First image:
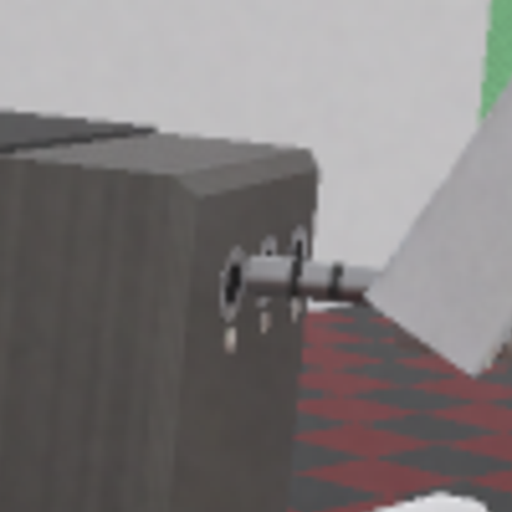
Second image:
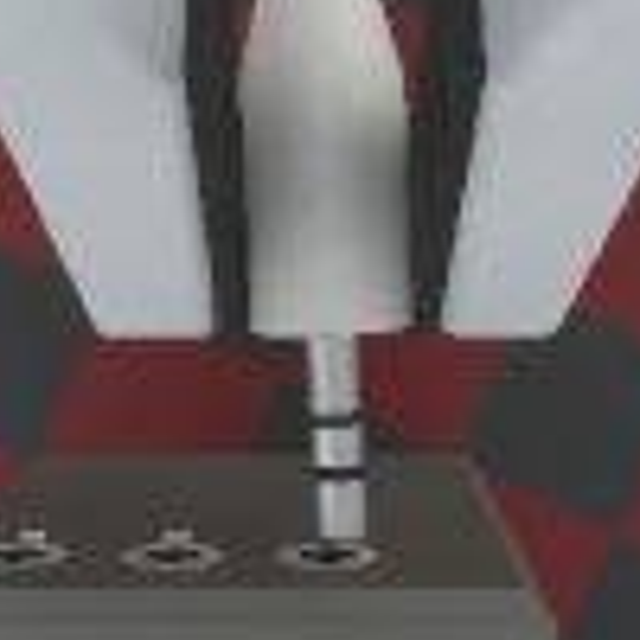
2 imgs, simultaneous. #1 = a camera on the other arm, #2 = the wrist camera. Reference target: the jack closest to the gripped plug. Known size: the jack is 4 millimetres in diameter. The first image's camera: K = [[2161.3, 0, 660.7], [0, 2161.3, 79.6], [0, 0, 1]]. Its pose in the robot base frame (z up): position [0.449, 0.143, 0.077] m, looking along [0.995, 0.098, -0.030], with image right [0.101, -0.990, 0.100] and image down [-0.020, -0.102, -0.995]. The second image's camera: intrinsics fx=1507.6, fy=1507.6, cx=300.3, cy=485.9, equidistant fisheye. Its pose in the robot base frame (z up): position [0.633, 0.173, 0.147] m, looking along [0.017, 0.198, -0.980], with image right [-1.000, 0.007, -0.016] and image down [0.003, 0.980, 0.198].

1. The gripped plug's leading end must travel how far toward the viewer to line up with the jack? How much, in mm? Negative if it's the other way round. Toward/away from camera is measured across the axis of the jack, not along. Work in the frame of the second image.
-1.1
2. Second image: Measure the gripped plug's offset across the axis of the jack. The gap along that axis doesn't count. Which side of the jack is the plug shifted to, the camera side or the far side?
The camera side, 1.1 mm.
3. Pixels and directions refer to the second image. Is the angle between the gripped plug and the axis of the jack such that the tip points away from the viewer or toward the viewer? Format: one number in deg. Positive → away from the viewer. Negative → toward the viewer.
0.8
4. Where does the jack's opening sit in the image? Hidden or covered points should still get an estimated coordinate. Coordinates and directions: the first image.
[232, 284]
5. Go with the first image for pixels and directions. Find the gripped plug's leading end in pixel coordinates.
[245, 273]
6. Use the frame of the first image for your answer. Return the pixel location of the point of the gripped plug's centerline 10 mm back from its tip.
[359, 284]
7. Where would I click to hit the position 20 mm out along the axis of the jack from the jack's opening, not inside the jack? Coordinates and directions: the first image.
[457, 309]
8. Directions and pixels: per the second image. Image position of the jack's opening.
[328, 555]
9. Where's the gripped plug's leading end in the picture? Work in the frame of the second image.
[340, 540]
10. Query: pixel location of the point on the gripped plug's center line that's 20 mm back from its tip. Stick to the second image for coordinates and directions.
[327, 232]
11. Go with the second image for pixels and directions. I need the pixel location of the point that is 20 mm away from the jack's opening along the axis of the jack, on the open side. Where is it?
[327, 251]
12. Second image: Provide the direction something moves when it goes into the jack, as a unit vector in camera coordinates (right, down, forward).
[0.01, 0.98, 0.20]
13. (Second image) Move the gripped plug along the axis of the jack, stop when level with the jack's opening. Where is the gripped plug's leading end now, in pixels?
[340, 559]
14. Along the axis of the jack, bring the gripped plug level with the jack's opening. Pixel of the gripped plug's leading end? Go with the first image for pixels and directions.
[231, 272]
